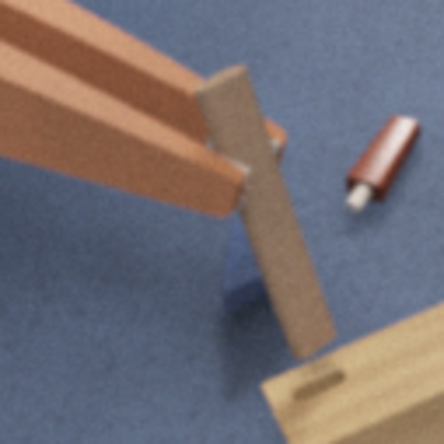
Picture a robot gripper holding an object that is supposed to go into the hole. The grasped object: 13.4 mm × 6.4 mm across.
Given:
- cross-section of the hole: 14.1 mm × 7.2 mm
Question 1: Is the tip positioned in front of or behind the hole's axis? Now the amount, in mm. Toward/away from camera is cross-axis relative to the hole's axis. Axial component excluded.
7.6 mm behind
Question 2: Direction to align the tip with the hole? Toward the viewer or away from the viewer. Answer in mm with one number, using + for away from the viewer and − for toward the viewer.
-7.6
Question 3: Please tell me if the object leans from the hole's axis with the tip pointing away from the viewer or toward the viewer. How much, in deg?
0 deg
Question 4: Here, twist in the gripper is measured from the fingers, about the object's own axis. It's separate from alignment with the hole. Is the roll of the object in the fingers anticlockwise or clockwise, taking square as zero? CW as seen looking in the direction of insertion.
Clockwise
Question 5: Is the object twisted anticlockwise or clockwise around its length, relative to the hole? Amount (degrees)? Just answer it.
23 deg anticlockwise
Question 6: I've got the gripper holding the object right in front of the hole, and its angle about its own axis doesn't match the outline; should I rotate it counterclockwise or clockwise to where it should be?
Rotate it 23° clockwise.
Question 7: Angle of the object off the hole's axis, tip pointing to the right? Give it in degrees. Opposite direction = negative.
0
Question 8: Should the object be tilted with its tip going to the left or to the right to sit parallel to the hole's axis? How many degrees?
0 deg
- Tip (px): (314, 343)
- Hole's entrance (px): (318, 384)
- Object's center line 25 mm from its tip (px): (284, 262)
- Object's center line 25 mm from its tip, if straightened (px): (284, 263)
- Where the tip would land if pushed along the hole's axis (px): (322, 364)
